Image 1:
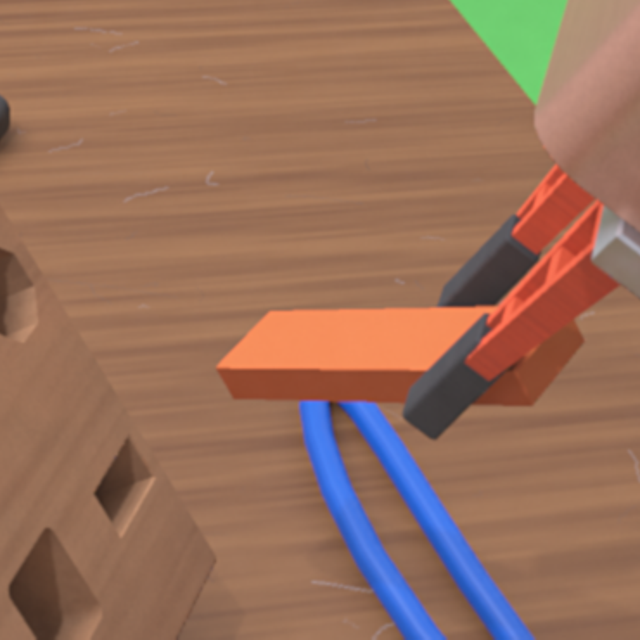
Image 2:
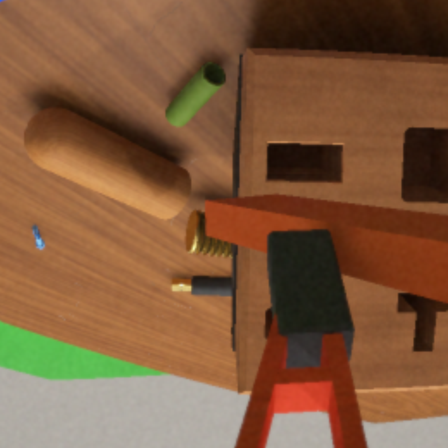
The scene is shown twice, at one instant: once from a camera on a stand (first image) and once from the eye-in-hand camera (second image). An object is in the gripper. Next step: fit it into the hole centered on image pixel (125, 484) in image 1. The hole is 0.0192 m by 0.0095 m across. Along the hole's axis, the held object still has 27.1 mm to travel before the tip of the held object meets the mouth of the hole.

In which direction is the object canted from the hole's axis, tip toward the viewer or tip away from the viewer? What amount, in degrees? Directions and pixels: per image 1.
22° away

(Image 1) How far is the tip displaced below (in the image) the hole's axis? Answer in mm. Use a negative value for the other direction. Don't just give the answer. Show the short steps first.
Tip at (250, 354), hole at (125, 484)
Gap along the axis ≈ 27.1 mm
Pushed straight in, it lands at (131, 398)
Its miss has a component of 79.4 px toward the top of the picture
Scale that way ≈ 5.39 px/mm
Offset = 79.4 / 5.39 = 14.7 mm
Answer: -14.7

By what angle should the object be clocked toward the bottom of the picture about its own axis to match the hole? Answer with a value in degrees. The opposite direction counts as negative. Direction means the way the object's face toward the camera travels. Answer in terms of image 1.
-3

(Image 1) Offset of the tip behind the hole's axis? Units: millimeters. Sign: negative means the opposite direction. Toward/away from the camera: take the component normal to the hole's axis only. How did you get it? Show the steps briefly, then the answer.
Tip at (250, 354), hole at (125, 484)
Gap along the axis ≈ 27.1 mm
Pushed straight in, it lands at (131, 398)
Its miss has a component of 33.9 px away from the viewer
Scale that way ≈ 2.83 px/mm
Offset = 33.9 / 2.83 = 12.0 mm
Answer: 12.0

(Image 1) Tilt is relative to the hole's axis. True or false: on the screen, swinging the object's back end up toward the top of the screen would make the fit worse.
False

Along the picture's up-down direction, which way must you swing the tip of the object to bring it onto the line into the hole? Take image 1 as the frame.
Downward
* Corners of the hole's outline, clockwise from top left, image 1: (129, 436), (154, 476), (120, 535), (94, 493)
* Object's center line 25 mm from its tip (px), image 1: (344, 355)
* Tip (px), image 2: (241, 214)
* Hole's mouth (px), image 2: (305, 162)
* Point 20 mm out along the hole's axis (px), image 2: (317, 170)
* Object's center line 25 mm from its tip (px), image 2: (306, 226)
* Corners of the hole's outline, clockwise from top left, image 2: (267, 142), (343, 144), (341, 181), (266, 180)
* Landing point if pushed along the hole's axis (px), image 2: (237, 195)

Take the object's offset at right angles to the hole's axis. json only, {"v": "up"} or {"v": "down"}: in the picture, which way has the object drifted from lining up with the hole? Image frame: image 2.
{"v": "down"}

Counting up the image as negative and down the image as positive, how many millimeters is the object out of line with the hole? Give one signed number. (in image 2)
+8.3 mm

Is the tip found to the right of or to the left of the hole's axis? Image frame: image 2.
Left
